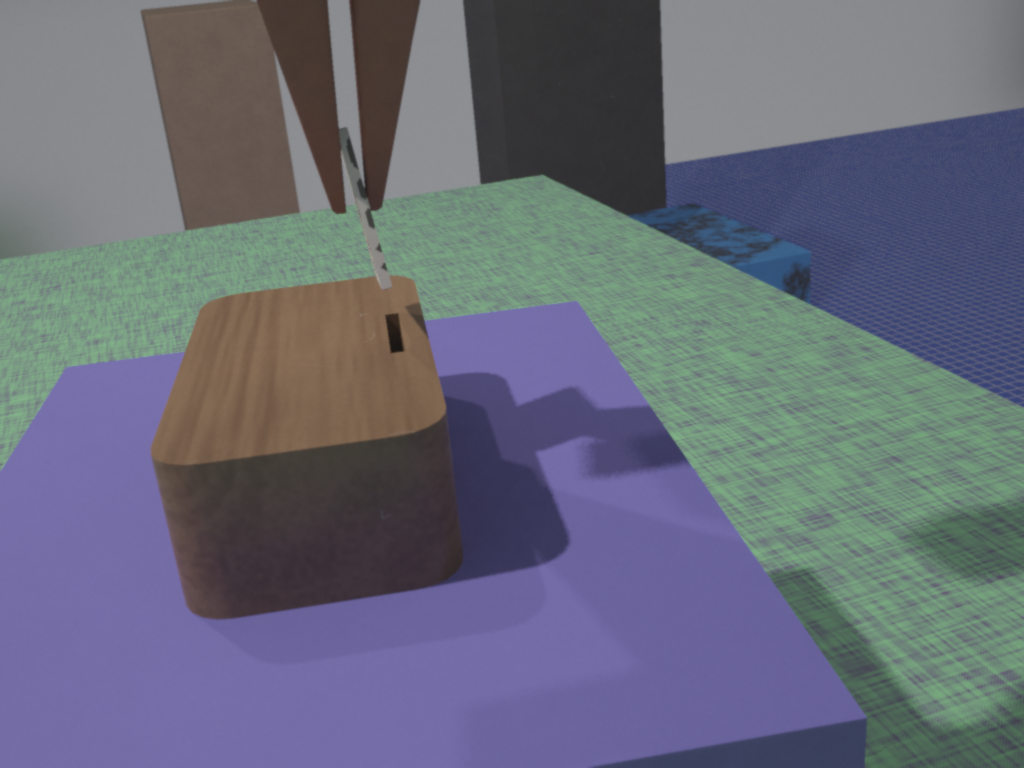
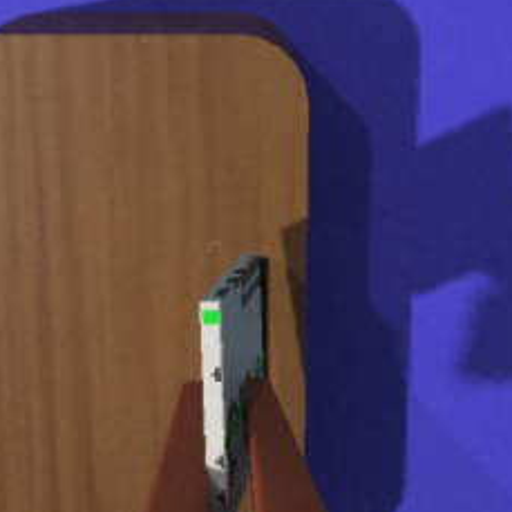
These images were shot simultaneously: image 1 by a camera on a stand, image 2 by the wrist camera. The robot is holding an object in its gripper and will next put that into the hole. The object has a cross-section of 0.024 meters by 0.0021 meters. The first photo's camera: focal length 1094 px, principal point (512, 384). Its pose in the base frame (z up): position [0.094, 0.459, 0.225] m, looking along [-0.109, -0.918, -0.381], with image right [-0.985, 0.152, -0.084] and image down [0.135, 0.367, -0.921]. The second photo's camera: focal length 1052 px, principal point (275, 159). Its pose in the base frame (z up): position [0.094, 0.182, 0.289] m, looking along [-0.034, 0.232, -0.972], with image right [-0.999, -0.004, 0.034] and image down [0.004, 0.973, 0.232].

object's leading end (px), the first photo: (384, 282)
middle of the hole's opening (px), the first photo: (394, 332)
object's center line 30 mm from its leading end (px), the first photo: (343, 139)
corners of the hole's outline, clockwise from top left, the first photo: (384, 314), (398, 312), (405, 351), (390, 353)
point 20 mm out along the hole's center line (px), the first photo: (382, 238)
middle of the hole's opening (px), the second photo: (258, 341)
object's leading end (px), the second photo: (254, 343)
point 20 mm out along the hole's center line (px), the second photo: (261, 406)
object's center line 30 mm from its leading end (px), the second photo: (217, 412)
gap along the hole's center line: 9.8 mm
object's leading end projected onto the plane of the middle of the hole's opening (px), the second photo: (253, 315)
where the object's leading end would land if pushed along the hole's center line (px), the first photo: (390, 326)
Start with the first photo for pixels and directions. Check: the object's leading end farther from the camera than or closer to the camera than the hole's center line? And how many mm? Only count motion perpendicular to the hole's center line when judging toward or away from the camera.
farther, 3.8 mm
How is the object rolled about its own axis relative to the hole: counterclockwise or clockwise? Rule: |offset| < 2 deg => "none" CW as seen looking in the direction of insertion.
counterclockwise
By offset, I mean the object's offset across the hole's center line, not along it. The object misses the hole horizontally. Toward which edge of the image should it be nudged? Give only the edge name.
right
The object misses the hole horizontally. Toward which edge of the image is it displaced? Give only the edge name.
left
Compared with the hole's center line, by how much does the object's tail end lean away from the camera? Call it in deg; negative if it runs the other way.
10
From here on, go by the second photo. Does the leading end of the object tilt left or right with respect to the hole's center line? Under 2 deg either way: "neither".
right
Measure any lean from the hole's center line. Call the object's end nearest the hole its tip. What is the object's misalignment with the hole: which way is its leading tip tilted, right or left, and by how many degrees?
Right, 8 degrees
